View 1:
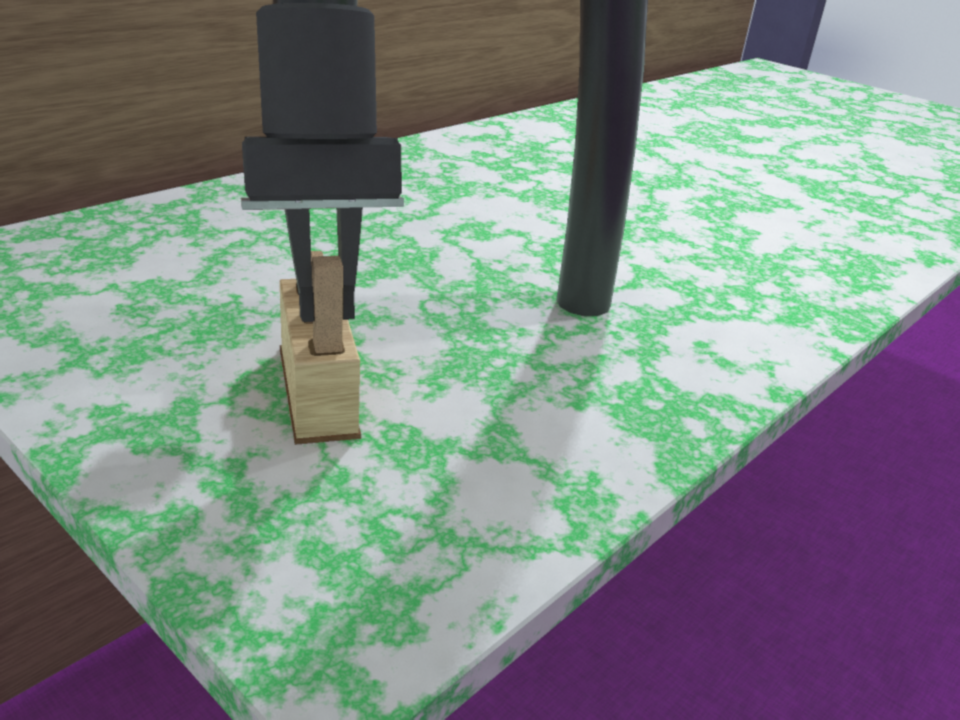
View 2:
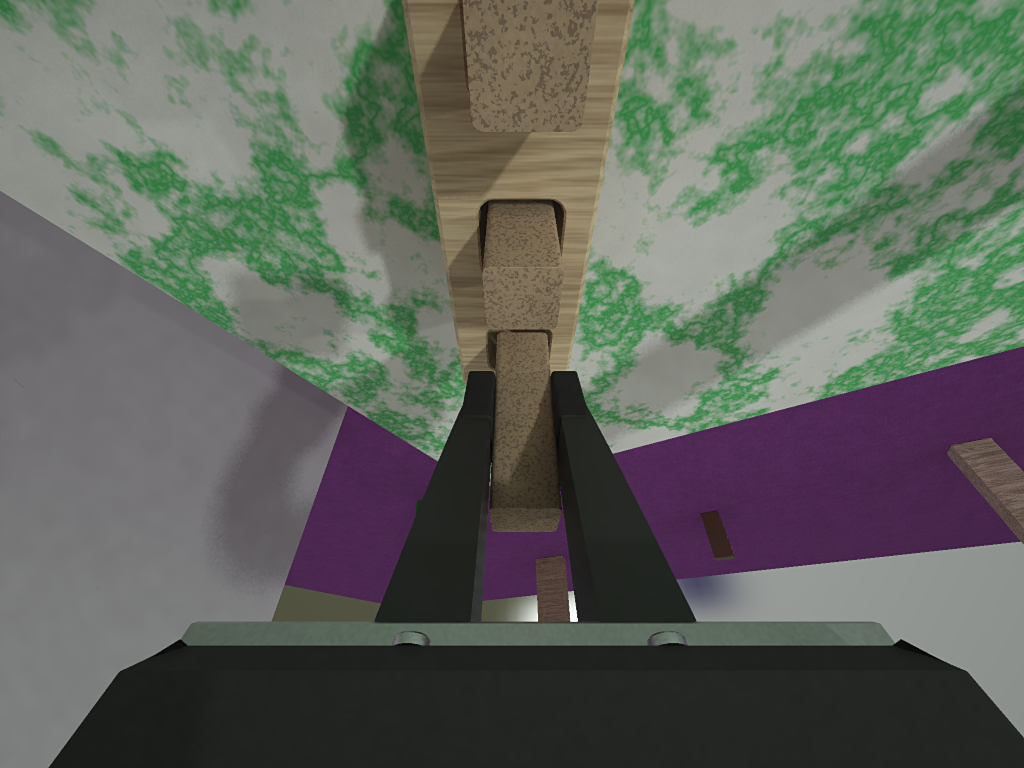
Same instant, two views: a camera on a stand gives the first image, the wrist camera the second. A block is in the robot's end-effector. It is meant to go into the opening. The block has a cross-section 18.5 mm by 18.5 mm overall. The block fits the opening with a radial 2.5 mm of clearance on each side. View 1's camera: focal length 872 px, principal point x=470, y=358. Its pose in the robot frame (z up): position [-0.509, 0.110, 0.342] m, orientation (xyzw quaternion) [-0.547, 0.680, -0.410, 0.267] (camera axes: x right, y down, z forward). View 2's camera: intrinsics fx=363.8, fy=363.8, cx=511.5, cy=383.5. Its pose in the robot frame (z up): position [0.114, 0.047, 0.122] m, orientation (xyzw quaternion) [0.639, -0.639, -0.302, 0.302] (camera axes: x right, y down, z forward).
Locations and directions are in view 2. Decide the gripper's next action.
It's lined up and straight, so guide it straight in.
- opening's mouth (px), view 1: x=325, y=346
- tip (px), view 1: x=327, y=345
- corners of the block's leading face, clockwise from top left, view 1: x=312, y=339, x=339, y=338, x=342, y=351, x=315, y=353
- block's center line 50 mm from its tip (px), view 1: x=327, y=281
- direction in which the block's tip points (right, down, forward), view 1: [-0.08, 0.85, 0.52]
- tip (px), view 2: x=521, y=350
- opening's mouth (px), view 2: x=518, y=350
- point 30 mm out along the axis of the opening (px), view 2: x=519, y=415
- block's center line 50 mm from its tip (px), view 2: x=524, y=471
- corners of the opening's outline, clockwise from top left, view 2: x=486, y=327, x=551, y=327, x=546, y=370, x=489, y=370
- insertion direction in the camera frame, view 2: [0.00, -0.77, 0.64]
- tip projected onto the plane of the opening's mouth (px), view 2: x=521, y=350
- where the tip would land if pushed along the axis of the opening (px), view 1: x=327, y=345
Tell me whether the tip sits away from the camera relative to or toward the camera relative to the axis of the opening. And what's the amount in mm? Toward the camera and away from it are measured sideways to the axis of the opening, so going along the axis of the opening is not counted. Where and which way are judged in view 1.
away, 0.3 mm
